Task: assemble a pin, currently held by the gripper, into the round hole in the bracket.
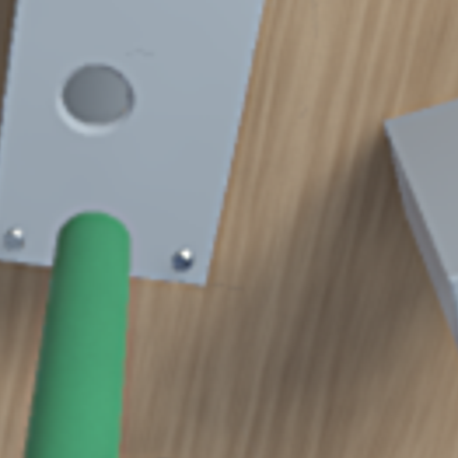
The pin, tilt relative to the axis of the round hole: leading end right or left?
Right
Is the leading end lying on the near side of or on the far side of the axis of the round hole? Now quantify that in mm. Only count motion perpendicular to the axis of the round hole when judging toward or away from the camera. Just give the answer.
Near side, 2 mm
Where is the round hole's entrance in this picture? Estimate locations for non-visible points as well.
[95, 100]
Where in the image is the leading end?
[94, 240]
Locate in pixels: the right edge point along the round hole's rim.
[128, 100]
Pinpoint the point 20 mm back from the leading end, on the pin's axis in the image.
[86, 315]
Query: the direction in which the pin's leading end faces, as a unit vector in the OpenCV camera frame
[0.08, -0.37, 0.93]
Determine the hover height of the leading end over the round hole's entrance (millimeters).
54 mm
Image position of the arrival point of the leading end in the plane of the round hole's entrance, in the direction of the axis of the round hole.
[96, 92]
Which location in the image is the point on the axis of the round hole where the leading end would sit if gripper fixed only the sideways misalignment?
[92, 249]
